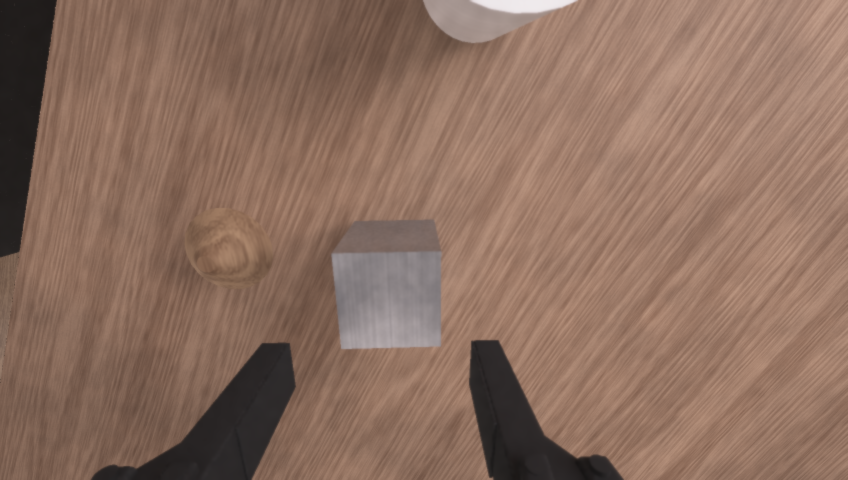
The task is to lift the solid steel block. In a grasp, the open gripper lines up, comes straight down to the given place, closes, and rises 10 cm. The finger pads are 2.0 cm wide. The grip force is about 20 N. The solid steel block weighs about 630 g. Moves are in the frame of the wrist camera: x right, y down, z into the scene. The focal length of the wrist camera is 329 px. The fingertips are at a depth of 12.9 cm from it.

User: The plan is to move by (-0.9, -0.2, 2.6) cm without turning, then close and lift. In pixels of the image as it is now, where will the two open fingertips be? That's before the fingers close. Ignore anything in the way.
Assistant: (295, 339) and (442, 337)

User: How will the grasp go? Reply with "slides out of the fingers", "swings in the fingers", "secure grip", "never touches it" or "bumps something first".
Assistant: slides out of the fingers

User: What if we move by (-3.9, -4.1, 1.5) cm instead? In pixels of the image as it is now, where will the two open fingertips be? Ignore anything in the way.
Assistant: (216, 256) and (375, 255)

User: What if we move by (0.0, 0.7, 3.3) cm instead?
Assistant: (319, 354) and (460, 352)

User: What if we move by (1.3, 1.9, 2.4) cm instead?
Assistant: (342, 386) and (491, 383)

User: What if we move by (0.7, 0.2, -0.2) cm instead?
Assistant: (309, 372) and (488, 369)
